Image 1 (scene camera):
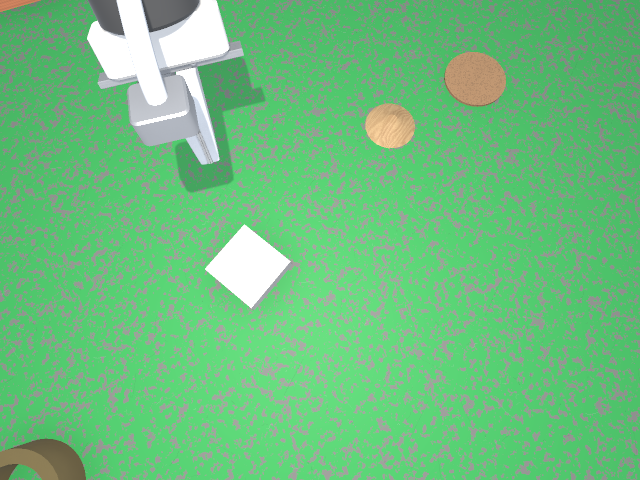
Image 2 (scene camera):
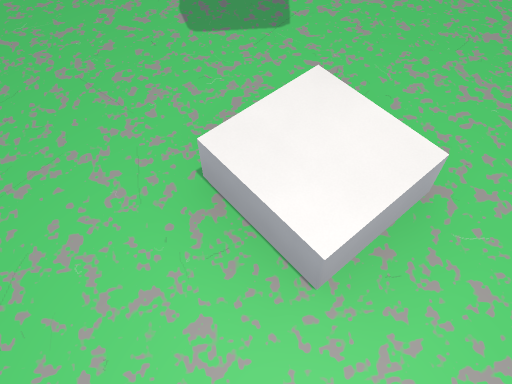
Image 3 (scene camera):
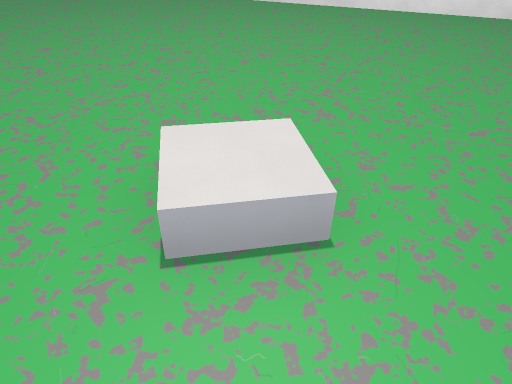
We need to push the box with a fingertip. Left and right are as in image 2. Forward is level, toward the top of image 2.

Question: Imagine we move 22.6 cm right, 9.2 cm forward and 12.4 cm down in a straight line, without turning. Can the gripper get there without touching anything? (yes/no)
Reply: yes
